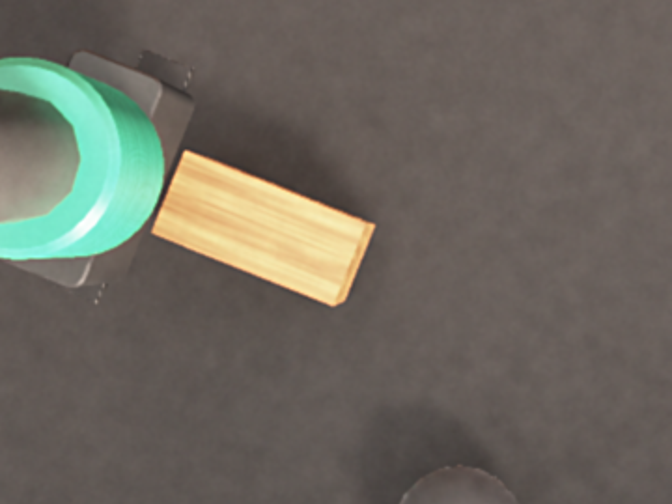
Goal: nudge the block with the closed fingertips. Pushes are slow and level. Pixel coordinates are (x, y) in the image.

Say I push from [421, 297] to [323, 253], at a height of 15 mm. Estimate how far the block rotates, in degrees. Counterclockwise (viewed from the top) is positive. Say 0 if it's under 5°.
0
